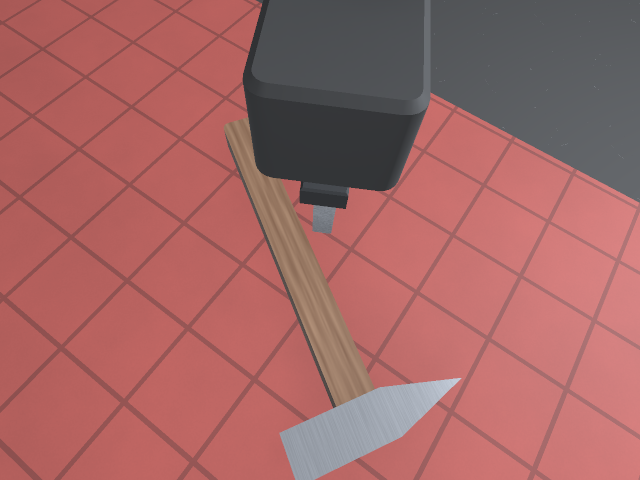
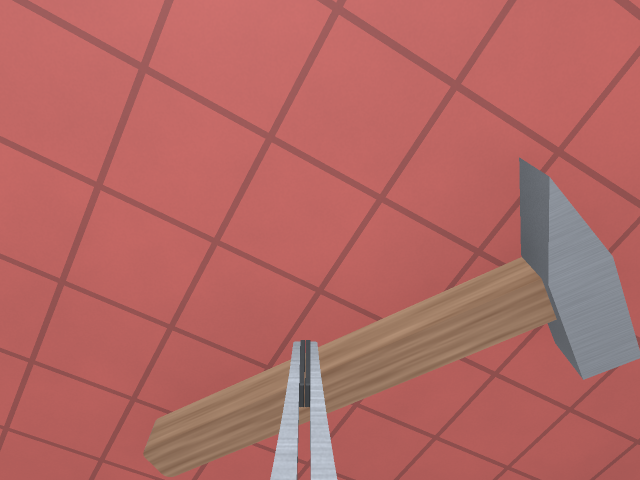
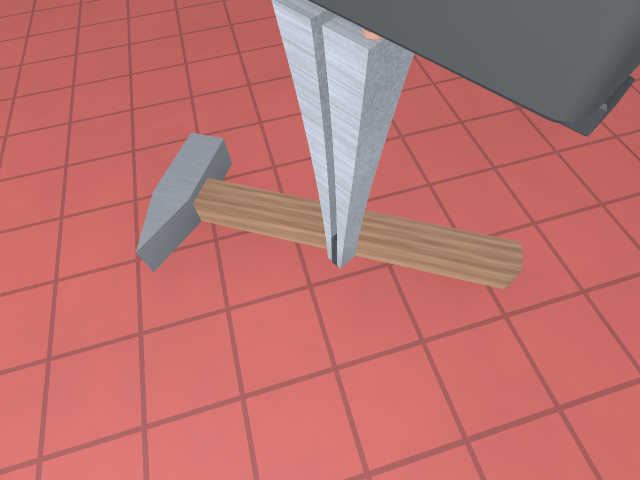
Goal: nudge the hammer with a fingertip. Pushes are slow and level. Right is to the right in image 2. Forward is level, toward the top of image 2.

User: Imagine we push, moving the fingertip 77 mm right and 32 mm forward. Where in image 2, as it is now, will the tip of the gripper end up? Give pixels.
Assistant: [532, 271]

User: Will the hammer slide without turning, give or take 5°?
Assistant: Yes

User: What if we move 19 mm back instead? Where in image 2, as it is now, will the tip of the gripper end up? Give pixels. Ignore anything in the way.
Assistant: [305, 390]
